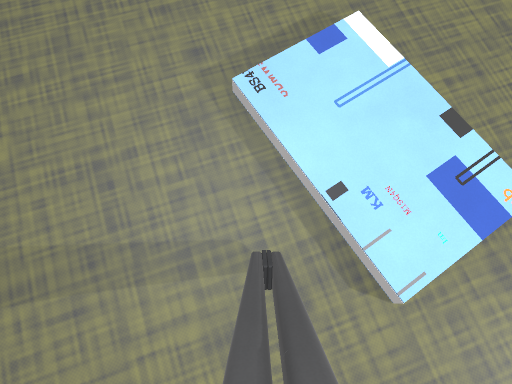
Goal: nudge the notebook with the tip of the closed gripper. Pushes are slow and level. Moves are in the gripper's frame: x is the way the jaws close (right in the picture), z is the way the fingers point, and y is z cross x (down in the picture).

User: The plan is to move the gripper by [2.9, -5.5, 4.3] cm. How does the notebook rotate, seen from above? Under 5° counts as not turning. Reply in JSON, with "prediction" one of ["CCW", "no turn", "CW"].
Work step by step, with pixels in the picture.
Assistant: The push goes from [265, 260] to [319, 127].
In the picture, it goes mostly up.
The center of mass is at [373, 139].
The push's line passes left of the center of mass.
Pushing up, left of the center of mass, turns it clockwise.
Answer: {"prediction": "CW"}

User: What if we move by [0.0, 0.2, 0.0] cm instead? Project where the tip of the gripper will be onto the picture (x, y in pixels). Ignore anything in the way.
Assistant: [265, 263]
